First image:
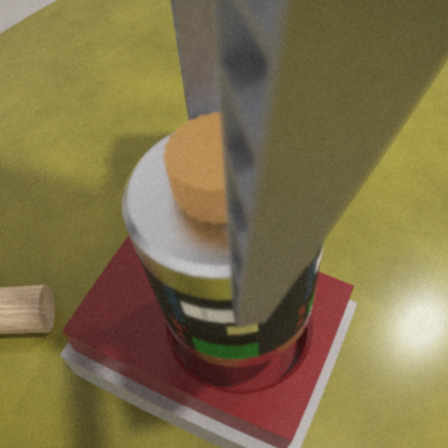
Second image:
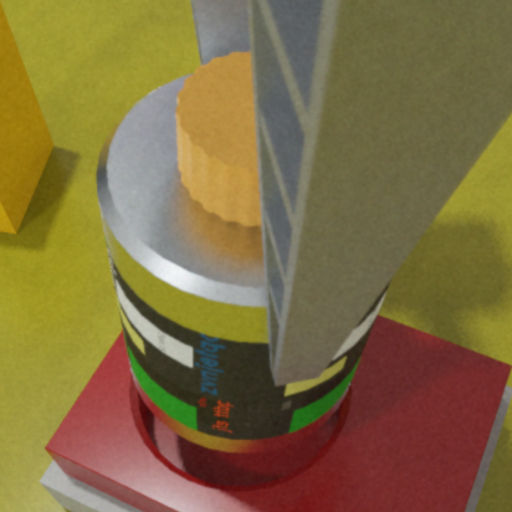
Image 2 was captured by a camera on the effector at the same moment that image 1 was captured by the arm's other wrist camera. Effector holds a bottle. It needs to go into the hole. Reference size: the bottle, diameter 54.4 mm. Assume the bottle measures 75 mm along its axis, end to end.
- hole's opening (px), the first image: x=239, y=323
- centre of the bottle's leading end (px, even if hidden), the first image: x=238, y=299
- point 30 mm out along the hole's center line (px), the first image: x=242, y=284
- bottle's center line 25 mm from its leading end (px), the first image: x=233, y=262
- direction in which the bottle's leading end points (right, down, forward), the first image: [0.07, 0.49, 0.87]
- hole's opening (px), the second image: x=240, y=382
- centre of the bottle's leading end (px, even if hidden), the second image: x=242, y=351
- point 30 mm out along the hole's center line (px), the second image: x=235, y=325
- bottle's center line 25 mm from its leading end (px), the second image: x=247, y=293
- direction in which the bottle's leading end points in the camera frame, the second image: [-0.07, 0.52, 0.85]
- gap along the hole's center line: 1.89 cm
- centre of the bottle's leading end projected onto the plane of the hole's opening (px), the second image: x=245, y=384
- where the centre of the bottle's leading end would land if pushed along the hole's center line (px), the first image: x=236, y=321

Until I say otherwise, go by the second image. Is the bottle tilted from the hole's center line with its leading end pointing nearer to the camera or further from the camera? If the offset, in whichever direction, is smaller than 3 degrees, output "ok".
ok

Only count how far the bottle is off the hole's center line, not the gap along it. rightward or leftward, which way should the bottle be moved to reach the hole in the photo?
leftward

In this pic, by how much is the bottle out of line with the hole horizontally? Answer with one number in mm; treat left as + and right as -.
-1.2 mm

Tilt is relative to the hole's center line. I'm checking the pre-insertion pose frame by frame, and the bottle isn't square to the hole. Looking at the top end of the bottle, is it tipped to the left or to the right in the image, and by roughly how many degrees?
To the right, about 5°

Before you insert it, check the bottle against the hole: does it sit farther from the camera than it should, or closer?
Closer

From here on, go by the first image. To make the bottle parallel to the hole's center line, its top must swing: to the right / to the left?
right

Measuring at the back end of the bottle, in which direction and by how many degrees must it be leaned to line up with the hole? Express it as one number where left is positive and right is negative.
-5°
